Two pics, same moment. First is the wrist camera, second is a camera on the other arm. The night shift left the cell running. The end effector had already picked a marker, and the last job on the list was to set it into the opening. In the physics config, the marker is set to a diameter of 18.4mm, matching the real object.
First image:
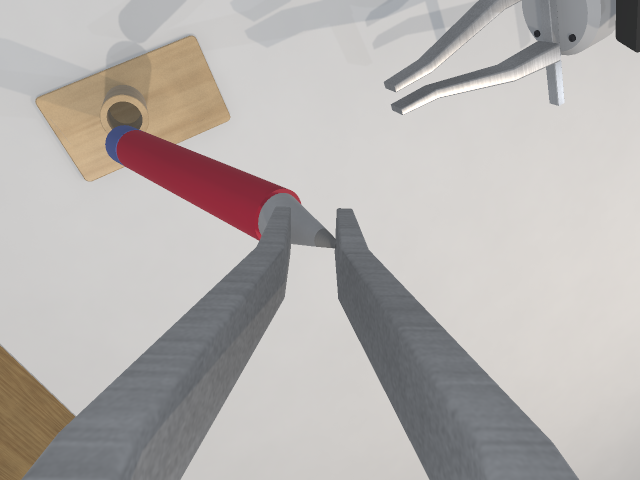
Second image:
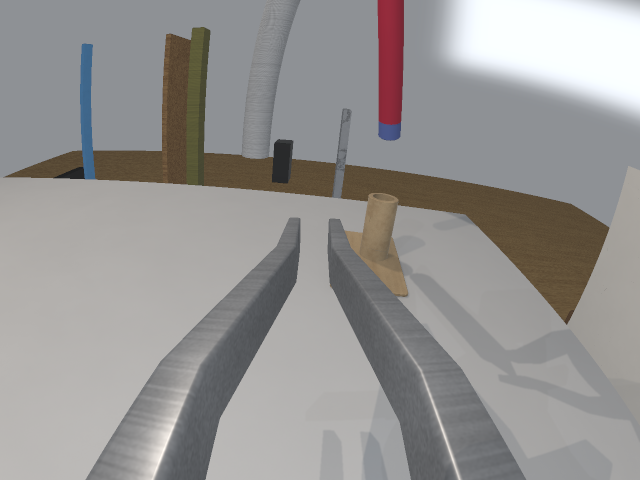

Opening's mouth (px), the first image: (124, 118)
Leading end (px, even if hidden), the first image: (124, 144)
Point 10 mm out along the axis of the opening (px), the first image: (124, 121)
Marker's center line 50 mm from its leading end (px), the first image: (172, 166)
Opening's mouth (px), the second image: (383, 197)
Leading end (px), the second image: (389, 136)
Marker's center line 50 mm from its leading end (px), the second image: (390, 78)
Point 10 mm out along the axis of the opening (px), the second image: (385, 186)
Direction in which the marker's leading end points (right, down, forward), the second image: [0.08, 0.71, 0.70]
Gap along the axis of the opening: 52.5 mm
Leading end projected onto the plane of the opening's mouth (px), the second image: (379, 196)
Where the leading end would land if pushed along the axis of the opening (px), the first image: (125, 125)

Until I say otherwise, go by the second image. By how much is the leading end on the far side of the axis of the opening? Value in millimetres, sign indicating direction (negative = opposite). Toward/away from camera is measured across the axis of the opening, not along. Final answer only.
1.1

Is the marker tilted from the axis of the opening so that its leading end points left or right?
Right

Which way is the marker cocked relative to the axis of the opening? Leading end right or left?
Right

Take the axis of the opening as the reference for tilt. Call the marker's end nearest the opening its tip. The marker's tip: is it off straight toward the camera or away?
Away, by 21°.

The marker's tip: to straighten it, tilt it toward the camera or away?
Toward, by 21°.

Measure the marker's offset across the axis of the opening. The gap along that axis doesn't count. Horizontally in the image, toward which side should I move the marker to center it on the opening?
The right.

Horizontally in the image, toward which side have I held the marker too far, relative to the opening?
The left.
